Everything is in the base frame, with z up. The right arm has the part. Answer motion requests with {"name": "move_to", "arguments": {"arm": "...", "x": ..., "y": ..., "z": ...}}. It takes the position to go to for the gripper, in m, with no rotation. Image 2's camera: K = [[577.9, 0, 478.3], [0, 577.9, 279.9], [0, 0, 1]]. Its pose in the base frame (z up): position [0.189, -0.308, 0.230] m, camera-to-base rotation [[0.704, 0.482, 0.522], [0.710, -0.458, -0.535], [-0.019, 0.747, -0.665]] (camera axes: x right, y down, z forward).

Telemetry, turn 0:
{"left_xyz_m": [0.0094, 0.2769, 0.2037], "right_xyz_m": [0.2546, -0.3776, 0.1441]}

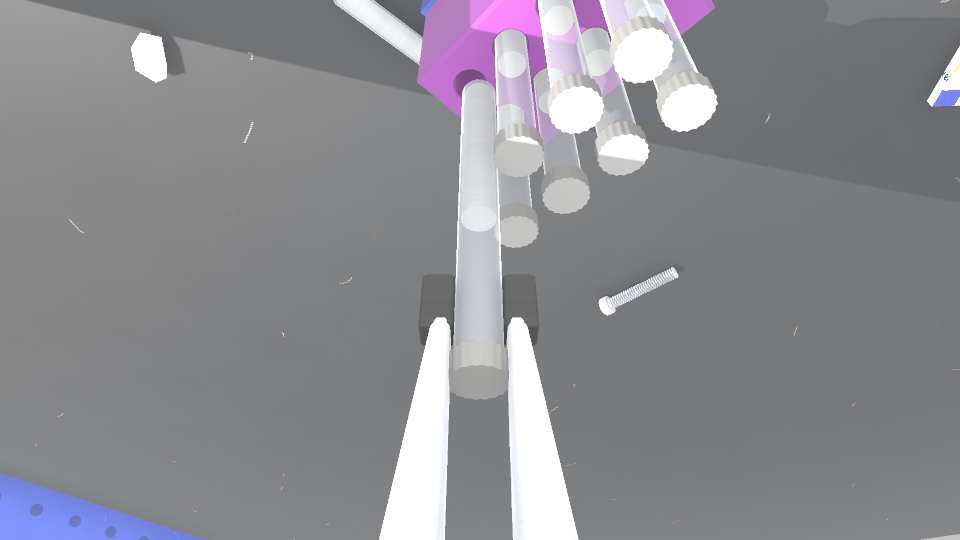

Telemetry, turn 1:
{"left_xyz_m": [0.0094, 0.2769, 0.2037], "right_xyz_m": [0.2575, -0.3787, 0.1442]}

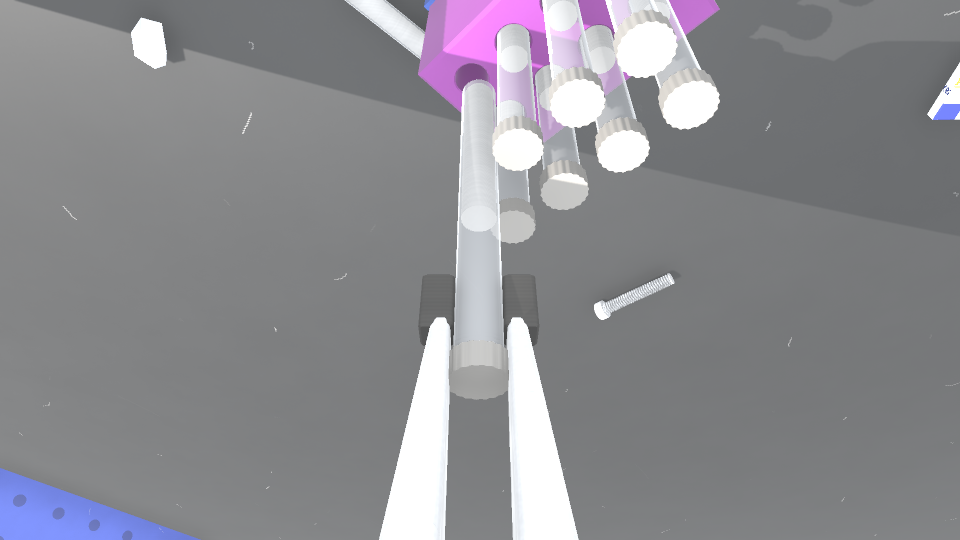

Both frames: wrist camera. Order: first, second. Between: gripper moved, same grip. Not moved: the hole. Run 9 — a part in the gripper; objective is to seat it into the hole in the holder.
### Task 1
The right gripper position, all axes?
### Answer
[0.2575, -0.3787, 0.1442]

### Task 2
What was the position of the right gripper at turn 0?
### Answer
[0.2546, -0.3776, 0.1441]
